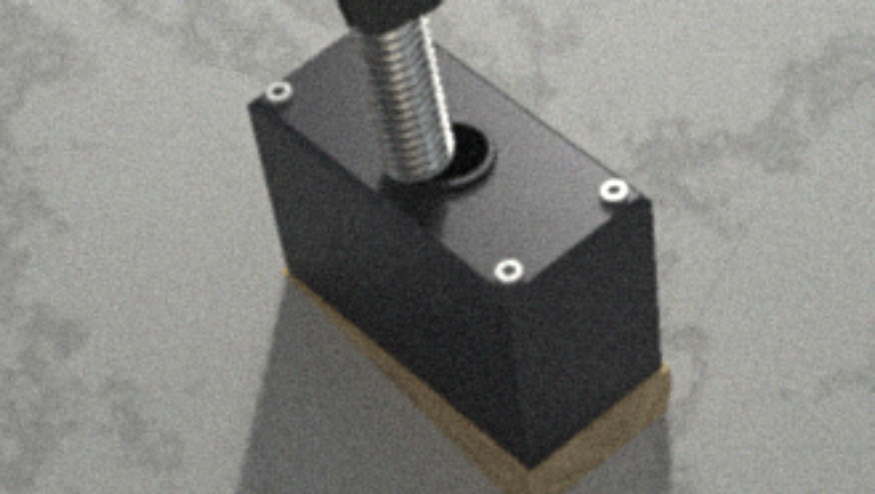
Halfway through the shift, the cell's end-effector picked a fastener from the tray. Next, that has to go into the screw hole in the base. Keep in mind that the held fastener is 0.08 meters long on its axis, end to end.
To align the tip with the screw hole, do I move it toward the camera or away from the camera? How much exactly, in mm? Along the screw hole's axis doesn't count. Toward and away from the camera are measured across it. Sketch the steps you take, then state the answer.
Tip at (417,157), screw hole at (450,151)
Gap along the axis ≈ 0.7 mm
Pushed straight in, it lands at (417,159)
Its miss has a component of 2.4 px toward the camera
Scale that way ≈ 3.49 px/mm
Offset = 2.4 / 3.49 = 0.7 mm
=> Away, 0.7 mm

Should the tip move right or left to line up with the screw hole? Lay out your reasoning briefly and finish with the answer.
Tip at (417,157), screw hole at (450,151)
Gap along the axis ≈ 0.7 mm
Pushed straight in, it lands at (417,159)
Its miss has a component of 33.9 px left
Scale that way ≈ 4.76 px/mm
Offset = 33.9 / 4.76 = 7.1 mm
=> Right

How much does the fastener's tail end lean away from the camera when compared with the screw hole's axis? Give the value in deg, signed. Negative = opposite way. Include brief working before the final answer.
Tip at (417,157)
30 mm back along its center line: (392,46)
If it were straight, that would be at (399,52)
The difference has a component of 7.8 px away from the camera
At about 3.56 px/mm, that's 7.8 / 3.56 = 2.2 mm
Its tail end leans asin(2.2 / 30) = 4° that way, so its tip points toward the camera
=> 4
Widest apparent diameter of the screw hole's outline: 79 px
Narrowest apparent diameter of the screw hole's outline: 57 px
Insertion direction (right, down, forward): [0.14, 0.51, 0.85]
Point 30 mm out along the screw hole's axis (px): (434,46)
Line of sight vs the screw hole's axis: 44 degrees
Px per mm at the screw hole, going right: 4.8
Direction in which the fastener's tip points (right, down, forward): [0.19, 0.56, 0.81]
